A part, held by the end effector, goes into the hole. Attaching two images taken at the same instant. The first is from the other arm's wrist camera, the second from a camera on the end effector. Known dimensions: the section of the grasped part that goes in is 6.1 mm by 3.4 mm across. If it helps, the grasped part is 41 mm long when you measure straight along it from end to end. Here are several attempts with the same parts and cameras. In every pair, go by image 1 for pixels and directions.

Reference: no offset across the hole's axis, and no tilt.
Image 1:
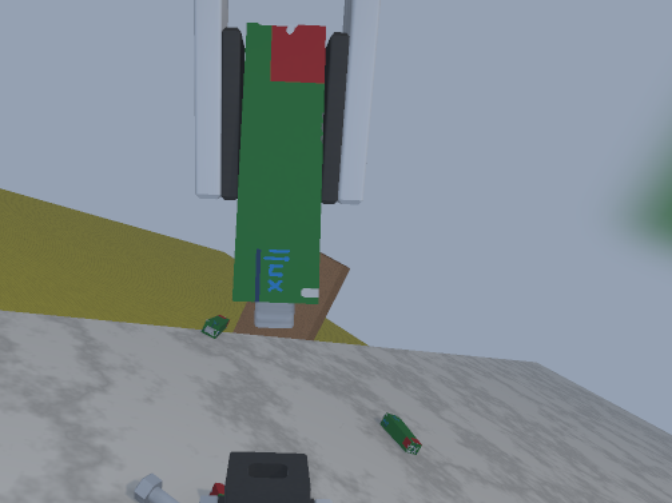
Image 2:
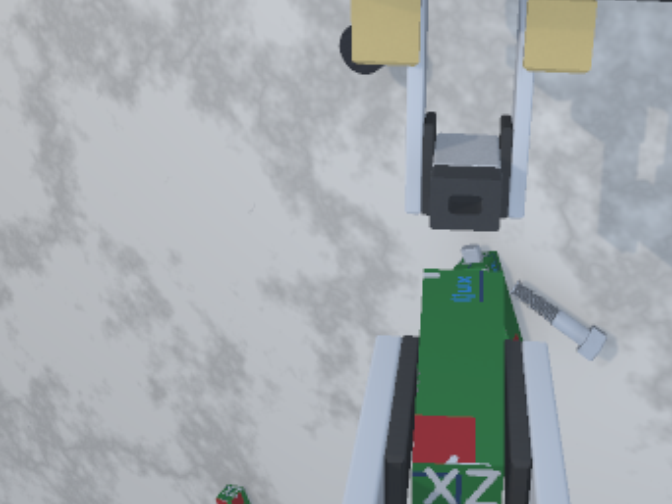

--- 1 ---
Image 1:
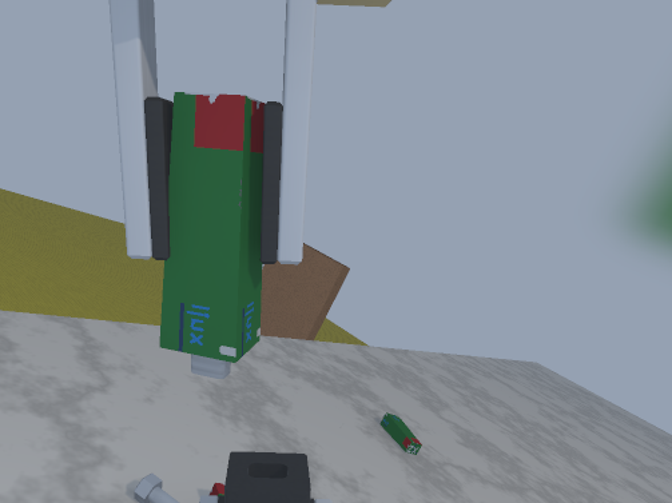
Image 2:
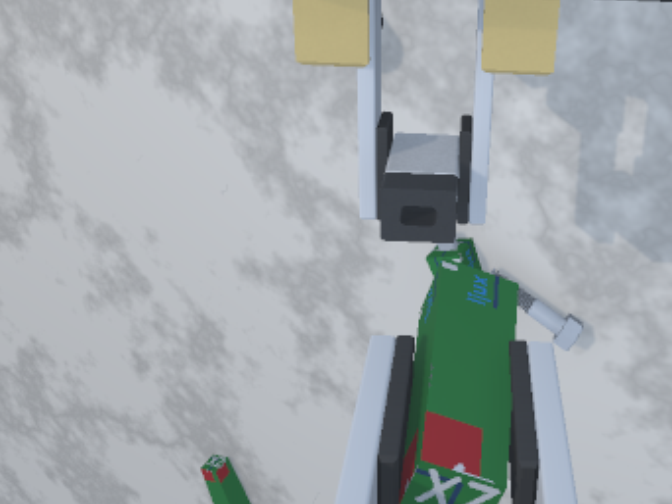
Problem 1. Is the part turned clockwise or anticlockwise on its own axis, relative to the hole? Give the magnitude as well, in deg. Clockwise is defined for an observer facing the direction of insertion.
Clockwise, 18 degrees

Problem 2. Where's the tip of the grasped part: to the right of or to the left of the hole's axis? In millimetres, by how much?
Left, 10.0 mm

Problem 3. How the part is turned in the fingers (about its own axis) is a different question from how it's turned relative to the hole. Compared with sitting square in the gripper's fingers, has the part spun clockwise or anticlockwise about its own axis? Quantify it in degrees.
Clockwise, 18 degrees

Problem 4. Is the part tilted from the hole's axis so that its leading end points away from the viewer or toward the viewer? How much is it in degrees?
Away, 2 degrees
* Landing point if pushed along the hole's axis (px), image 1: (210, 469)

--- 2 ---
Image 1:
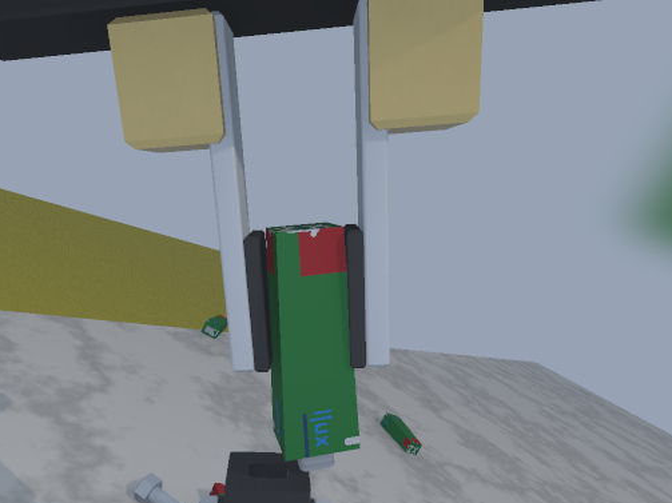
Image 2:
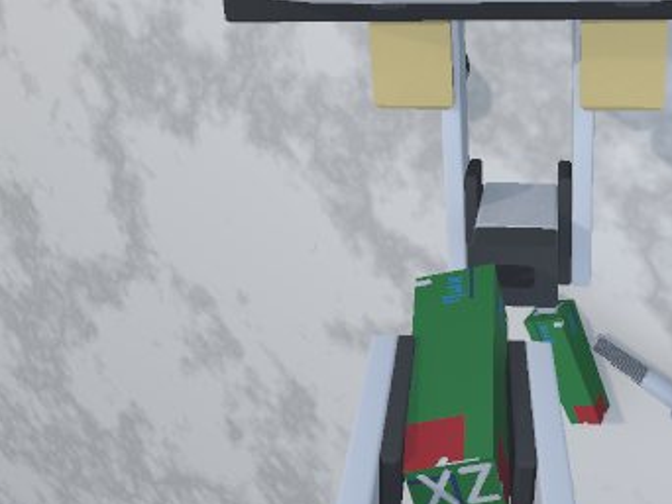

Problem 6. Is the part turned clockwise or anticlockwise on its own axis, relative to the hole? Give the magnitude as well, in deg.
Anticlockwise, 11 degrees

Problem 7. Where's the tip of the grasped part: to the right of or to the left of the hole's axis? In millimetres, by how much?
Right, 8.2 mm

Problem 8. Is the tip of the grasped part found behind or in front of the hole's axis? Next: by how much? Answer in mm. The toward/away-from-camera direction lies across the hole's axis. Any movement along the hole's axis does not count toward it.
Behind, 1.0 mm

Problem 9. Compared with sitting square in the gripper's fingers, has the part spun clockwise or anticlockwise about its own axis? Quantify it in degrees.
Anticlockwise, 15 degrees

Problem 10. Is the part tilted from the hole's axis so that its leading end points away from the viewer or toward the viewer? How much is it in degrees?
0 degrees
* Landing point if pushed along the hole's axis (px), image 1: (315, 470)

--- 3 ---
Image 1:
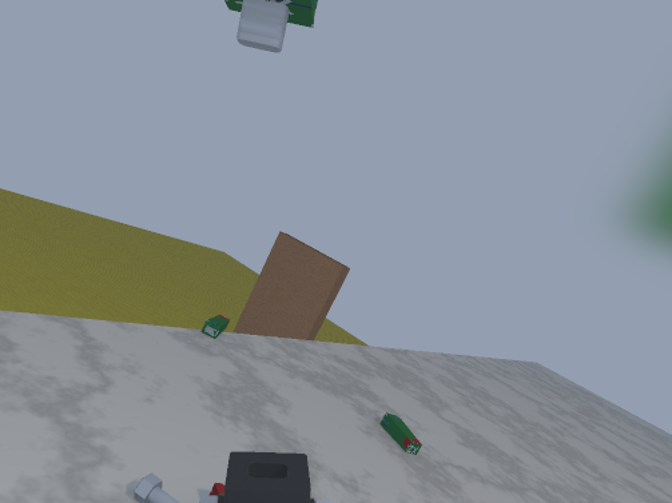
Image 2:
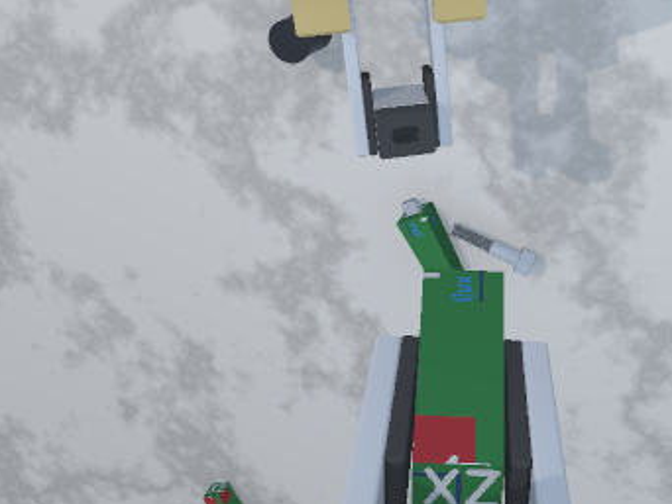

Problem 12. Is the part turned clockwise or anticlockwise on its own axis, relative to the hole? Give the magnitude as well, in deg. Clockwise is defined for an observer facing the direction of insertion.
Clockwise, 6 degrees

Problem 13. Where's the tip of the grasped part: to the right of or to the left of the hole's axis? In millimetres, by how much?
Left, 3.6 mm

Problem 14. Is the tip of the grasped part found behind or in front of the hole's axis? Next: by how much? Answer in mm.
Behind, 1.4 mm

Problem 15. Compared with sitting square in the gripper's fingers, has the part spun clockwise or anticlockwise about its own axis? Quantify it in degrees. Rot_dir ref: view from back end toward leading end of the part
0 degrees

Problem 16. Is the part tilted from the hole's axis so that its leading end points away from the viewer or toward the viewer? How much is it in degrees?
Toward, 1 degree
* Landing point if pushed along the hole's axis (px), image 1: (248, 465)

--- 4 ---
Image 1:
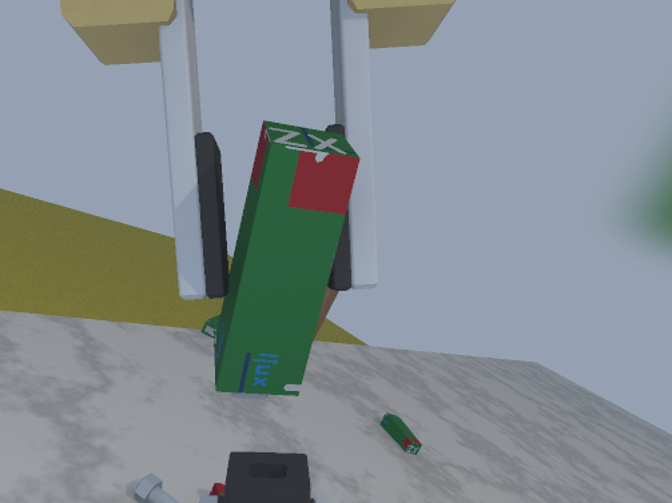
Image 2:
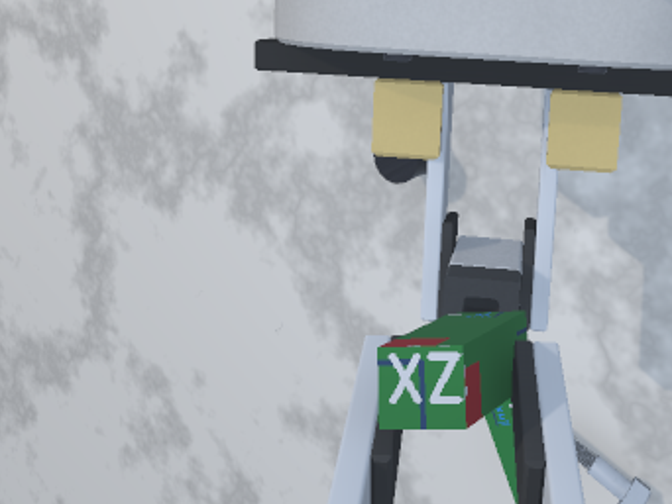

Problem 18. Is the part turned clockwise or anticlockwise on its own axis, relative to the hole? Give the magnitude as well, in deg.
Anticlockwise, 9 degrees

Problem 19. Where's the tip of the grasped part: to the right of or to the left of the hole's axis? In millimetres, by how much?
Left, 3.6 mm

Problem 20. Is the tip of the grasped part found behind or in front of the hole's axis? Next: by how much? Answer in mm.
In front, 1.0 mm

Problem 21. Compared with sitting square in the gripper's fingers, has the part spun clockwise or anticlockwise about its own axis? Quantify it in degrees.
Anticlockwise, 5 degrees

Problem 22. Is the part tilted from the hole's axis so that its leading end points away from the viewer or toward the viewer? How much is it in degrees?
Away, 19 degrees
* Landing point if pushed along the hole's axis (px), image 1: (247, 473)

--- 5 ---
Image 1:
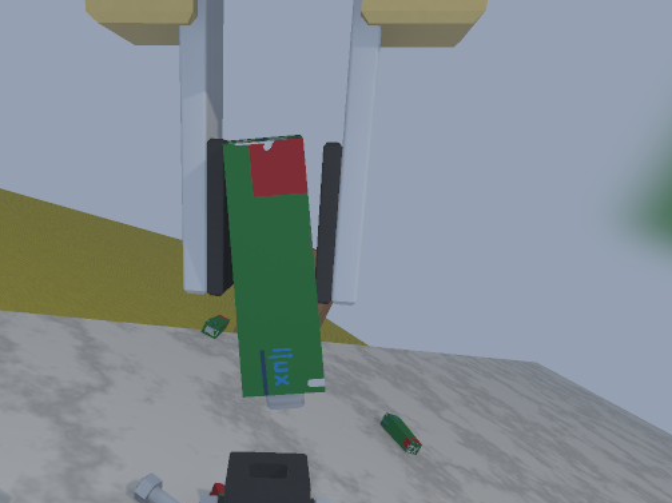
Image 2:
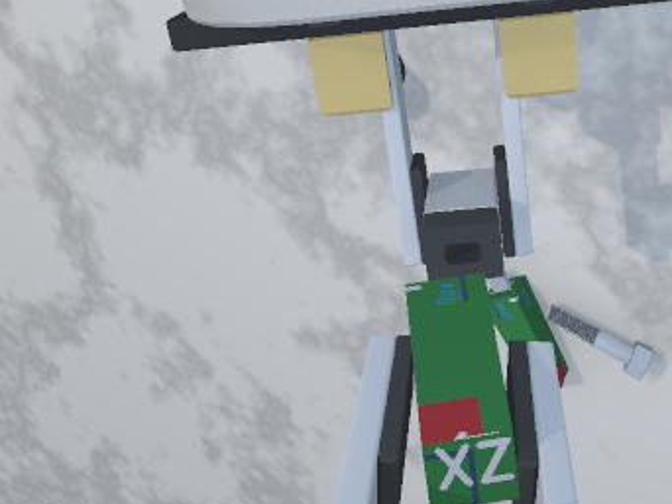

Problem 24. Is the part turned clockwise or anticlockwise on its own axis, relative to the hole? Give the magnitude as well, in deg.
0 degrees

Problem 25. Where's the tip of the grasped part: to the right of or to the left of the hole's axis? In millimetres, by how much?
Right, 2.5 mm

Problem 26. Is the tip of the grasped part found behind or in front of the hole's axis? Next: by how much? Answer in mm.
In front, 0.7 mm

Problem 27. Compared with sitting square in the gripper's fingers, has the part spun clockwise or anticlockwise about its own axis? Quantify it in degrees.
Anticlockwise, 9 degrees

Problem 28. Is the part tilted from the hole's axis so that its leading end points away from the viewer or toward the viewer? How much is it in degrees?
Away, 7 degrees
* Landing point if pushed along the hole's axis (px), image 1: (282, 473)
